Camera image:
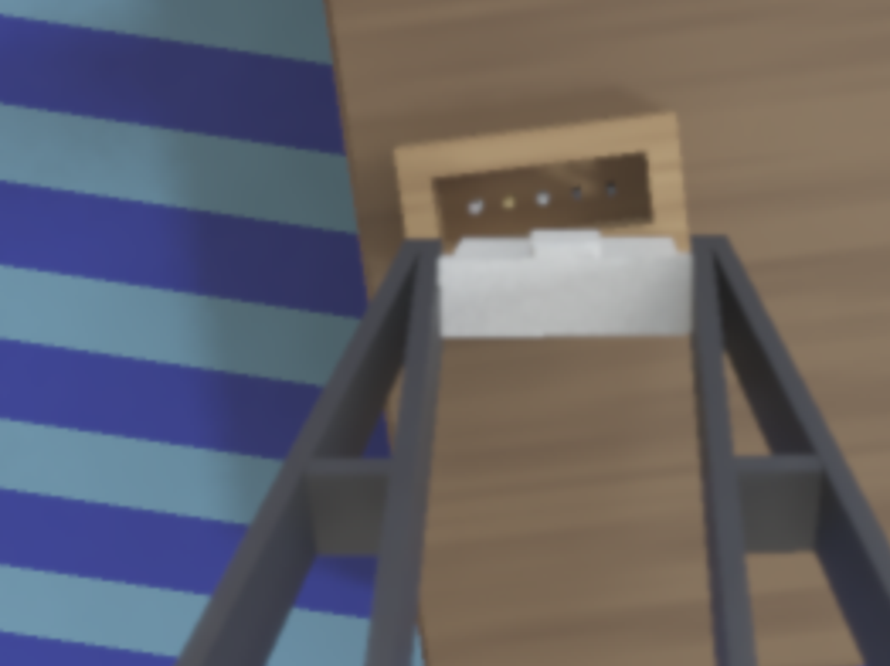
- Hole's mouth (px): (542, 200)
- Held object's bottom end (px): (566, 270)
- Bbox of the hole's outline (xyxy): [430, 150, 654, 250]
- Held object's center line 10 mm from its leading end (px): (566, 286)
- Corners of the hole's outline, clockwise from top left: (430, 177), (646, 150), (654, 223), (440, 250)
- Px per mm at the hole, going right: 11.6
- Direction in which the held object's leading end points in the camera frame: [0.03, -0.28, 0.96]
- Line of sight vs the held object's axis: 7°

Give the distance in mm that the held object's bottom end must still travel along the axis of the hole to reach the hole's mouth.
Can't tell exactly from nearly end-on: roughly 0 to 14 mm. A side view would help.
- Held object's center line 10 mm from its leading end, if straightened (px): (566, 286)
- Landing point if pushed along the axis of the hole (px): (566, 270)

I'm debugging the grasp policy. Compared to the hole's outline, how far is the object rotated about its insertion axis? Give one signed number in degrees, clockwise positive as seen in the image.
6°

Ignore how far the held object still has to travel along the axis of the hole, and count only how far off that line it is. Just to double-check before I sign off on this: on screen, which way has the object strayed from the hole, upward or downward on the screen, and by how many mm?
Downward, 6.0 mm

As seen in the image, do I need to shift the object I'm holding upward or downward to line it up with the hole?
upward
